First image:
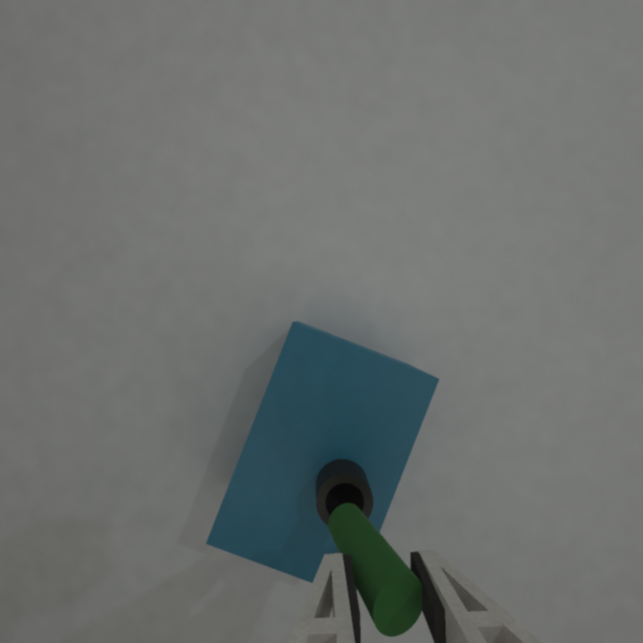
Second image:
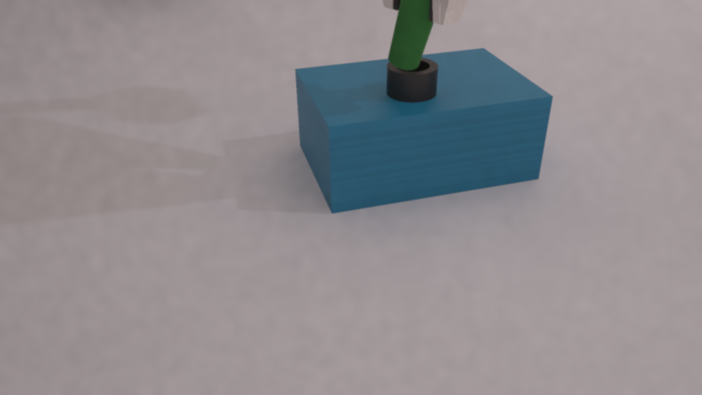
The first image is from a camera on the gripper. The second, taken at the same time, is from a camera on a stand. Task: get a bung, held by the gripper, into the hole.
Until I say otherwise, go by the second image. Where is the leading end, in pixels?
[403, 60]
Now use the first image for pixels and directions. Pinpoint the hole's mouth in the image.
[344, 502]
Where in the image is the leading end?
[345, 521]
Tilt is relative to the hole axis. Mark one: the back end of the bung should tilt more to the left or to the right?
left
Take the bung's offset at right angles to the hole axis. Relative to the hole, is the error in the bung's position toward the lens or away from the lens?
Away from the lens
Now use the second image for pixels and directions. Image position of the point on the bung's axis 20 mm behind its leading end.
[416, 13]
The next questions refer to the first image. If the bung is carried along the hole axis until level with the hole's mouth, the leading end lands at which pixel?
[344, 515]
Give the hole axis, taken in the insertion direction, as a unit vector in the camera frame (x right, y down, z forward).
[-0.02, -0.01, 1.00]
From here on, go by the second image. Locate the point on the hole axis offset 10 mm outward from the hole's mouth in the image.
[413, 40]
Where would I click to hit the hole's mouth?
[412, 65]
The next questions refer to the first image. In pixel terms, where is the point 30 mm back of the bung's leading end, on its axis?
[394, 596]
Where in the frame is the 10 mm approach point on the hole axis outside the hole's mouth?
[347, 521]
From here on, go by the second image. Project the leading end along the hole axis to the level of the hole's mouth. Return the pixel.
[403, 68]
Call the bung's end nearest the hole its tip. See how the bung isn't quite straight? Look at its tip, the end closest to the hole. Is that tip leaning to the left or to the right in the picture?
Left
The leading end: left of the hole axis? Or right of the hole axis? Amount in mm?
Left, 3.5 mm
